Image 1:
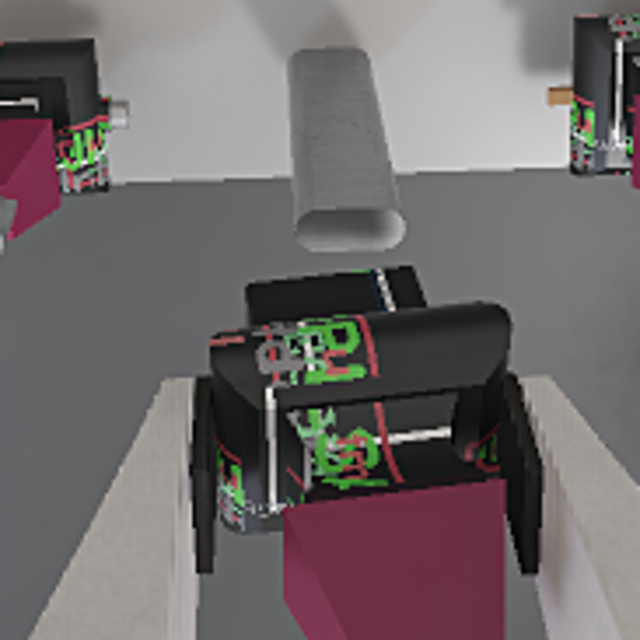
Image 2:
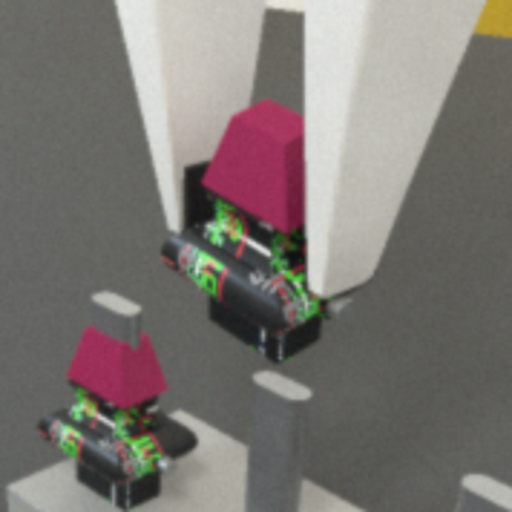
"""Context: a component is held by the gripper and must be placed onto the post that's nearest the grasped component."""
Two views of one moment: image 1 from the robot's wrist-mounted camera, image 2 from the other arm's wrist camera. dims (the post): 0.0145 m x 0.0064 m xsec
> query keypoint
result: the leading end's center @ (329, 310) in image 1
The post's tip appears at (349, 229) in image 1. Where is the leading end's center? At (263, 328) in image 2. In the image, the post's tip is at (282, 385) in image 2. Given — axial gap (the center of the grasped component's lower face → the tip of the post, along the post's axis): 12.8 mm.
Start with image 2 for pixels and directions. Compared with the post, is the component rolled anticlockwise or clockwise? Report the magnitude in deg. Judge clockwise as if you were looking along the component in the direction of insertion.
clockwise, 1 deg

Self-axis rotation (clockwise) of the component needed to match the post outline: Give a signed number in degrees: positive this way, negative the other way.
-1

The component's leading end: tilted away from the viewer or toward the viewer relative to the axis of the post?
away

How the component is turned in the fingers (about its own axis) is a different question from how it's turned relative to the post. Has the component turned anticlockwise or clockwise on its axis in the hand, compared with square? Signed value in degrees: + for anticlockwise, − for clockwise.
-1
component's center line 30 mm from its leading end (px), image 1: (388, 528)
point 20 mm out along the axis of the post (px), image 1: (361, 322)
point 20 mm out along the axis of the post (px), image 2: (290, 297)
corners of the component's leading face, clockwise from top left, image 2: (206, 318), (250, 293), (321, 339), (277, 367)
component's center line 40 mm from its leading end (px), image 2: (274, 150)
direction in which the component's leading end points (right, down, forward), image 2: [0.00, 0.67, 0.75]
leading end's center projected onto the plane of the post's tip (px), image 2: (259, 384)
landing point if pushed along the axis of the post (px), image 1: (324, 252)

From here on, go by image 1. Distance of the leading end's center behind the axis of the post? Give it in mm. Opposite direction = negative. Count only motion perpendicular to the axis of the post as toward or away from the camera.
3

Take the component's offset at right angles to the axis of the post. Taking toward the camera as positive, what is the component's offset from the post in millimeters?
-3 mm
